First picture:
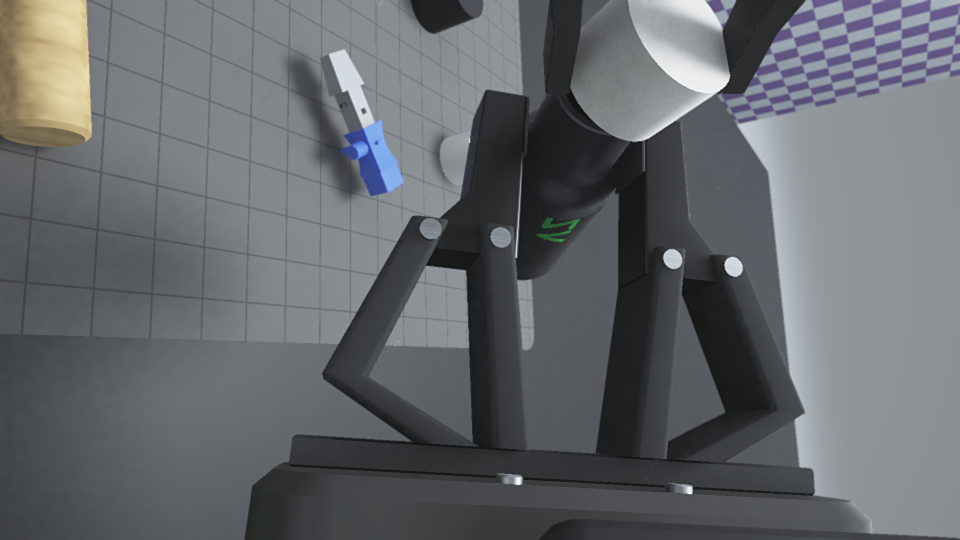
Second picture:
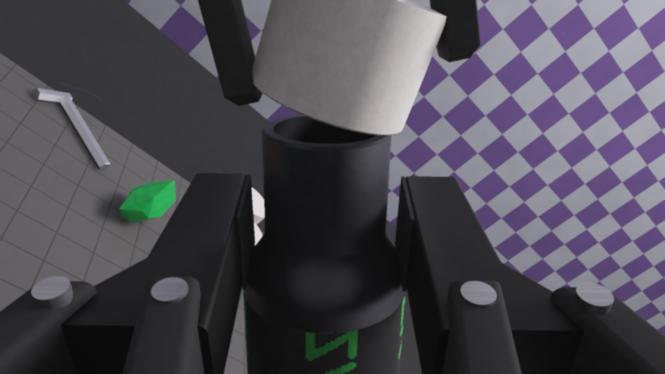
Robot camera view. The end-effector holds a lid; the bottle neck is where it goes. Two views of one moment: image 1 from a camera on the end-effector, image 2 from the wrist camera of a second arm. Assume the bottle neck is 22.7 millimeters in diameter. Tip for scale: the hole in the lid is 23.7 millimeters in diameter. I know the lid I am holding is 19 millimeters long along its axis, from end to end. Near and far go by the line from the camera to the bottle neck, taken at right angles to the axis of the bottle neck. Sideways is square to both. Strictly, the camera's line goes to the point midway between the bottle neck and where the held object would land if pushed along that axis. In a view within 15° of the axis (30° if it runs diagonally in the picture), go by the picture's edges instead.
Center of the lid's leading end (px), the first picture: [614, 85]
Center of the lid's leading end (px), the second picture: [327, 101]
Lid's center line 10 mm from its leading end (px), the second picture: [347, 43]
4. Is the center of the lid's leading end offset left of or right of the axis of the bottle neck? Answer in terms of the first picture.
Right
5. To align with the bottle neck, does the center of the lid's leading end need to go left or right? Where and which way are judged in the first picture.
Left
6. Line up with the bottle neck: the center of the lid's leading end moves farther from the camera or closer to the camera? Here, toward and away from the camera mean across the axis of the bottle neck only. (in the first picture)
Farther
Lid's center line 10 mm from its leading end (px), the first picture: [647, 57]
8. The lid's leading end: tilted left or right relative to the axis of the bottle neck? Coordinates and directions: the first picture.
Left
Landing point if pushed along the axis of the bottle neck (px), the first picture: [604, 100]
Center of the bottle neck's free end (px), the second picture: [326, 128]
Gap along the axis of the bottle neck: 5.3 mm
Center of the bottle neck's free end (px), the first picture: [604, 91]
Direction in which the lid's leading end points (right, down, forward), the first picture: [-0.50, 0.31, 0.81]
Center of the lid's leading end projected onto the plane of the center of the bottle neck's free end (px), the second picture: [326, 132]
